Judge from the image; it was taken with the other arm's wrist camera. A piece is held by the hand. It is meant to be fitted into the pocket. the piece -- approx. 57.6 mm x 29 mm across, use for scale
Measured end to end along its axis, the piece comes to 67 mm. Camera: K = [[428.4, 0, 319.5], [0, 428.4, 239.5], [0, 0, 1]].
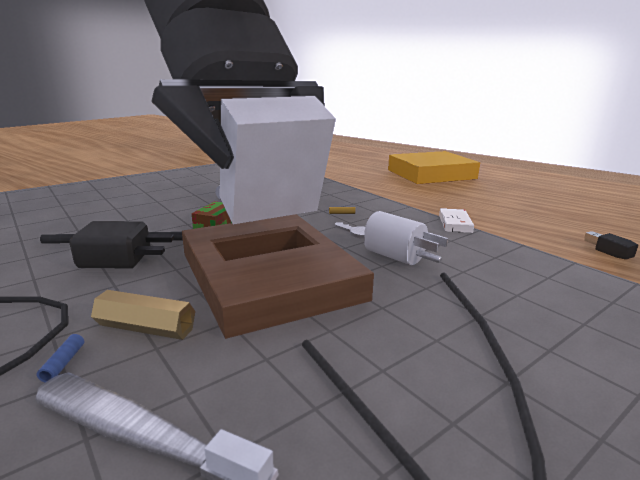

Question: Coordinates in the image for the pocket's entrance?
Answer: (264,241)

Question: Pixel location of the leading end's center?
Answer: (268,203)

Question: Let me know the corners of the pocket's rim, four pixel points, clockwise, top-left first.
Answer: (213,240), (296,227), (316,243), (226,259)

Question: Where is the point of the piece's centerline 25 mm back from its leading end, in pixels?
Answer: (272,171)

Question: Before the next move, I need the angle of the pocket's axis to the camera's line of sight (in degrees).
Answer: 67

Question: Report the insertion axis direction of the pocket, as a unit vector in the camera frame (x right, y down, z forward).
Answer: [-0.02, 0.92, 0.39]

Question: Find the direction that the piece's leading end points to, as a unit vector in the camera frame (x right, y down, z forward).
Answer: [-0.17, 0.74, 0.65]

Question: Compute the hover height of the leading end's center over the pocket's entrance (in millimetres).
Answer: 27

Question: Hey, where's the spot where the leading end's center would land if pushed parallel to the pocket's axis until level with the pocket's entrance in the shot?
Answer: (270,241)

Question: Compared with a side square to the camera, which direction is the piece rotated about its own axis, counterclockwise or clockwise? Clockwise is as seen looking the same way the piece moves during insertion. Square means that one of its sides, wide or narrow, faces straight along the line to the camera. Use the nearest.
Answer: Counterclockwise

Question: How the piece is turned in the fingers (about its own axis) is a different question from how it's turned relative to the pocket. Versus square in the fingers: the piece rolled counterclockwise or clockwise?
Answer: Clockwise

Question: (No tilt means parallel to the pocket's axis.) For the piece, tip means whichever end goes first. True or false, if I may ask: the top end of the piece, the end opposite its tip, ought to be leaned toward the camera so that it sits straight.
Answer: False

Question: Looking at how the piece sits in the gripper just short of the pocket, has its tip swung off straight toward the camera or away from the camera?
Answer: Its tip has swung 20° away from the camera.

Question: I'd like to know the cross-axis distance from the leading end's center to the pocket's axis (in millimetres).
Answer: 4
